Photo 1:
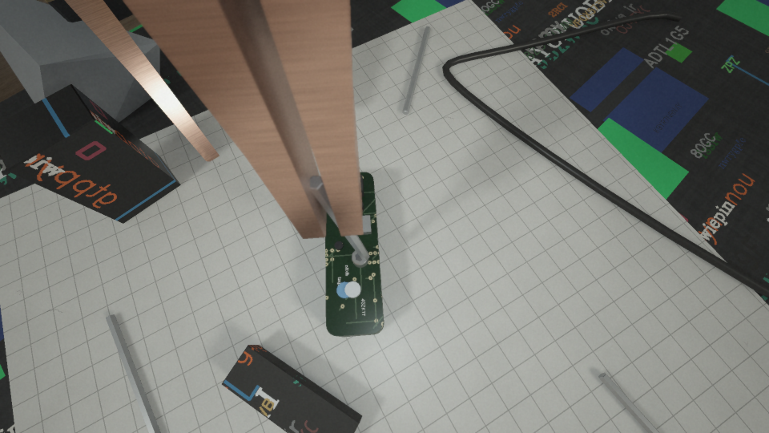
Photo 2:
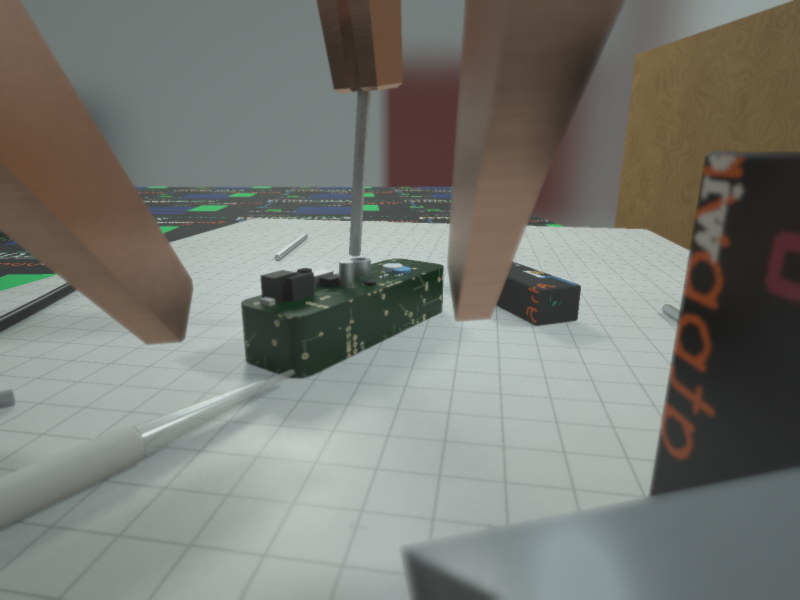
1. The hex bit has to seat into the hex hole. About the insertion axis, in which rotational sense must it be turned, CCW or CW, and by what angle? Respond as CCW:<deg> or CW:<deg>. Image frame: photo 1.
CW:16
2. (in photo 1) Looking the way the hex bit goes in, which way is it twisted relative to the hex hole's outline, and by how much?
Counterclockwise, 16°
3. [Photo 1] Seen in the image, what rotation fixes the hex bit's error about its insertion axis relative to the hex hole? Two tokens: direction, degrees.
clockwise 16
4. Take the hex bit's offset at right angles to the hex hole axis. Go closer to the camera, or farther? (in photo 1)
Farther.
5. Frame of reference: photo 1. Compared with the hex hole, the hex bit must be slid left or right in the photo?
Left
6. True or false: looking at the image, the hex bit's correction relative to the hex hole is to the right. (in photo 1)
False
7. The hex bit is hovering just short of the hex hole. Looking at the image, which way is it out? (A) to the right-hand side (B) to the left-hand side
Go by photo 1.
A
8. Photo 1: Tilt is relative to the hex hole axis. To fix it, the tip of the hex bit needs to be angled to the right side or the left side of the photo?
It needs to be angled to the left side.
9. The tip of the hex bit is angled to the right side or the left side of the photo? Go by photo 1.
It is angled to the right side.
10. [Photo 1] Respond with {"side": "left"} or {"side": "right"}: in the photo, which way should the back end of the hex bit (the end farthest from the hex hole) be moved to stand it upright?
{"side": "right"}
